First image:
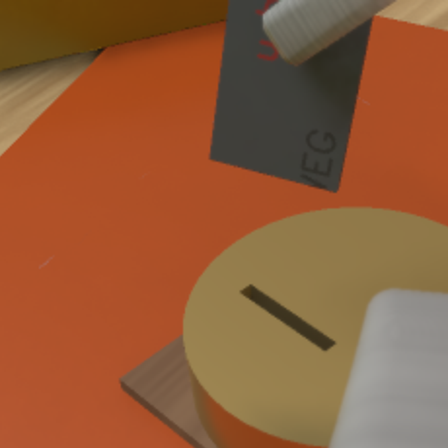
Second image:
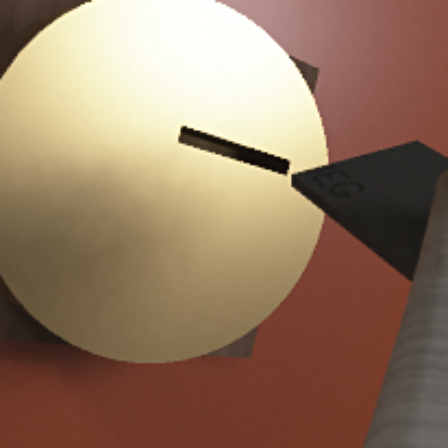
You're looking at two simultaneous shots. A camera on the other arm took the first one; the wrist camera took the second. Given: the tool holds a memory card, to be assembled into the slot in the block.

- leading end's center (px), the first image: (273, 174)
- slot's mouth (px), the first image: (286, 316)
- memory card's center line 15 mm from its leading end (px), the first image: (286, 93)
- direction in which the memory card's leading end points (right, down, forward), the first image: [-0.15, 0.78, 0.61]
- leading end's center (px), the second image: (356, 161)
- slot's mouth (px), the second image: (237, 152)
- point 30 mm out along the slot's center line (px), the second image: (332, 161)
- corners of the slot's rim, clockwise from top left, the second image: (181, 124), (290, 160), (287, 175), (177, 142)
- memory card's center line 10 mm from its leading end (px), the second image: (394, 186)
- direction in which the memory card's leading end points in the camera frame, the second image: [-0.59, -0.45, 0.67]
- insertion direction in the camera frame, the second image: [-0.68, -0.14, 0.72]
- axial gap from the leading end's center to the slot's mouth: 35.8 mm
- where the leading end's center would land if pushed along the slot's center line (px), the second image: (239, 150)
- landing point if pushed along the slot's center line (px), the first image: (284, 317)
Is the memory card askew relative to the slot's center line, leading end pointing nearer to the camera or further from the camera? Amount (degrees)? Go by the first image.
14 deg nearer
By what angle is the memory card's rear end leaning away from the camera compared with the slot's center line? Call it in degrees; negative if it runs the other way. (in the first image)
+14
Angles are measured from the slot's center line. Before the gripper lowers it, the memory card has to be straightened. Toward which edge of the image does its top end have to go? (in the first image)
Left
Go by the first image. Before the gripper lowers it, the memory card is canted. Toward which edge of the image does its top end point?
Right
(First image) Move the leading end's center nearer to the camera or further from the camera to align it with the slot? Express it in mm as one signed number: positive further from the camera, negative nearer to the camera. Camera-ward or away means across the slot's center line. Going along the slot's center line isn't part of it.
0.0
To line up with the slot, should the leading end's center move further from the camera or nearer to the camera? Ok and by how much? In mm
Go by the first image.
0.0 mm
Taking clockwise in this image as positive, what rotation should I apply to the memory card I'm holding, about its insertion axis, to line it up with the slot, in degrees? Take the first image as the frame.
+30°
